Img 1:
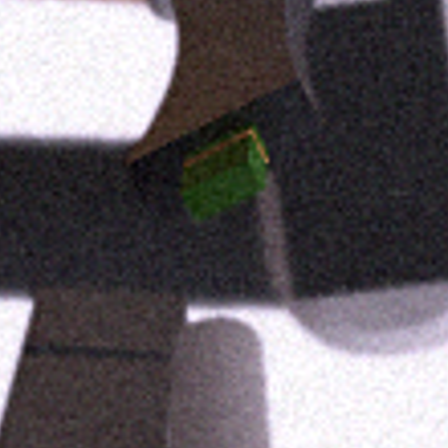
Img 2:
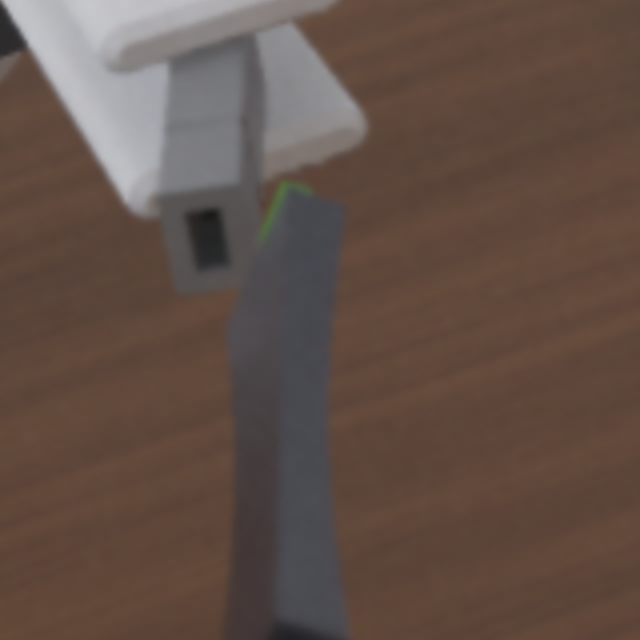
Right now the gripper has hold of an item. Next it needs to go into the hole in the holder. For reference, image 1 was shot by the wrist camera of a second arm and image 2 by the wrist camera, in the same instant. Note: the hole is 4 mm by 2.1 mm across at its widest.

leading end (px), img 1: (222, 192)
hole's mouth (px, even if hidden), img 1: (110, 345)
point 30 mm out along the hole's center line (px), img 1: (151, 141)
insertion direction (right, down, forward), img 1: [-0.08, 0.07, -0.99]
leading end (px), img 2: (286, 210)
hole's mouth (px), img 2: (208, 239)
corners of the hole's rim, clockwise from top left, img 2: (183, 211), (220, 206), (232, 266), (196, 272)
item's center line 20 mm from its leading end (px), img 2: (281, 421)
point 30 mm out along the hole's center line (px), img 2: (186, 566)
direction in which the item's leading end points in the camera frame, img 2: [-0.03, -0.43, 0.90]
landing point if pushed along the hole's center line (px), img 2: (287, 158)
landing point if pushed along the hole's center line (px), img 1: (217, 232)
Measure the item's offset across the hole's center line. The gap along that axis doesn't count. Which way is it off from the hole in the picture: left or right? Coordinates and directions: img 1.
Right
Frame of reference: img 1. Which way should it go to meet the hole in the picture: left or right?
Left
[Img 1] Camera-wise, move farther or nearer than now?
Farther
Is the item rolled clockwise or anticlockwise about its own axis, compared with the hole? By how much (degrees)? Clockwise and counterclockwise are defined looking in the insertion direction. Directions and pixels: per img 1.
clockwise, 30°
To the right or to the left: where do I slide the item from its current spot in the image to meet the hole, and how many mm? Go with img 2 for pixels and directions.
To the left, 4 mm
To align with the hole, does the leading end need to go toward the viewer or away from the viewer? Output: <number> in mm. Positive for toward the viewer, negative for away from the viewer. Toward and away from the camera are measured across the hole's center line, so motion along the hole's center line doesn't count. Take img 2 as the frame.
-5
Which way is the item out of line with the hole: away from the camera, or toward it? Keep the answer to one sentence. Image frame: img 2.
It is out of line toward the camera.
